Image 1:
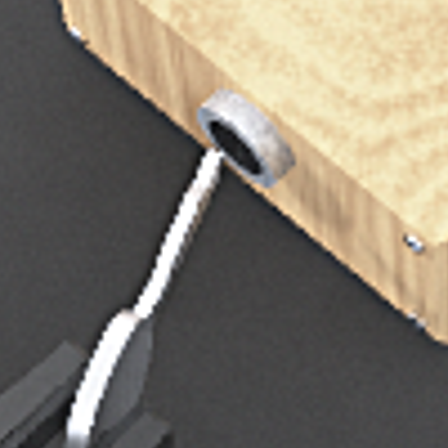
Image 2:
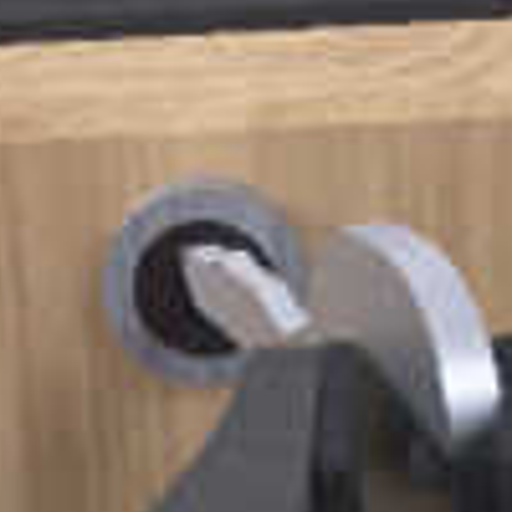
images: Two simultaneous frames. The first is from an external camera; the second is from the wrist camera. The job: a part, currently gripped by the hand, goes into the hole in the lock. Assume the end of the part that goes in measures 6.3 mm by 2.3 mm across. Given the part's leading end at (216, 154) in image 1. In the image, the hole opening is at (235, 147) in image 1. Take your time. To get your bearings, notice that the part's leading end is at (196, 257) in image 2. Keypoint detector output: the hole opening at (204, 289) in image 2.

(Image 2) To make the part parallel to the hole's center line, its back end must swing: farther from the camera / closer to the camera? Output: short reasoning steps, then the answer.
Tip at (196, 257)
50 mm back along its center line: (431, 452)
If it were straight, that would be at (131, 482)
The difference has a component of 87.2 px closer to the camera
At about 14.87 px/mm, that's 87.2 / 14.87 = 5.9 mm
Its back end leans asin(5.9 / 50) = 7° that way, so its tip points farther from the camera
Answer: Farther
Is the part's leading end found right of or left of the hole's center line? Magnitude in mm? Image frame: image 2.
1.3 mm left
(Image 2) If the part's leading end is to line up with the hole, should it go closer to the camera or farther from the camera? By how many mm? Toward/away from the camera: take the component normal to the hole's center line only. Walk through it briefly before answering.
Image 2: tip at (196, 257), hole at (204, 289)
Image 1: tip at (216, 154), hole at (235, 147)
Let g be the gap along the axis, d the offset away from image 2's camera, and s the offset to the right in image 2
s ≈ -1.3 mm
In image 2 it looks -2.4 mm out along the axis: 0.3 g + 0.95 d + 0.01 s = -2.4
In image 1 it looks 3.0 mm out along the axis: 0.96 g + 0.28 d - 0.01 s = 3.0
Solving: g = 4.2 mm, d = -3.8 mm
Answer: 3.8 mm farther
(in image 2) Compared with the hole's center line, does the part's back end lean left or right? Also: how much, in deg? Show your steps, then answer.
Tip at (196, 257)
50 mm back along its center line: (431, 452)
If it were straight, that would be at (131, 482)
The difference has a component of 282.6 px right
At about 15.9 px/mm, that's 282.6 / 15.9 = 17.8 mm
Its back end leans asin(17.8 / 50) = 21° that way, so its tip points left
Answer: 21° right
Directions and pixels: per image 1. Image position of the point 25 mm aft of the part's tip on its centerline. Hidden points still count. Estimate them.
(157, 287)
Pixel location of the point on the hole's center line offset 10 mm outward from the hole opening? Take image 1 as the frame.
(192, 188)
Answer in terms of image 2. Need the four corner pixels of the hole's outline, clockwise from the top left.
(186, 253), (216, 251), (222, 325), (192, 326)
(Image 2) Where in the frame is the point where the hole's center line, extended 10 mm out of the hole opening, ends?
(194, 325)
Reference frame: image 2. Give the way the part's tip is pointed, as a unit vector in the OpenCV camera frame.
[-0.36, -0.28, 0.89]
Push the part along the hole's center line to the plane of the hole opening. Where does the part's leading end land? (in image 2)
(200, 244)
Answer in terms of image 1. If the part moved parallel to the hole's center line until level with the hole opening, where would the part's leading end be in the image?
(234, 137)
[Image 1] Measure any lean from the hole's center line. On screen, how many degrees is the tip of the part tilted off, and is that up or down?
21°, up
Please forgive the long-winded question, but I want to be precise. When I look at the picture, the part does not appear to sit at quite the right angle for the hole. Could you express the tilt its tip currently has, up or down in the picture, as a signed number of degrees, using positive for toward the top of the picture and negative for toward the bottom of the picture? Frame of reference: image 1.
+21°
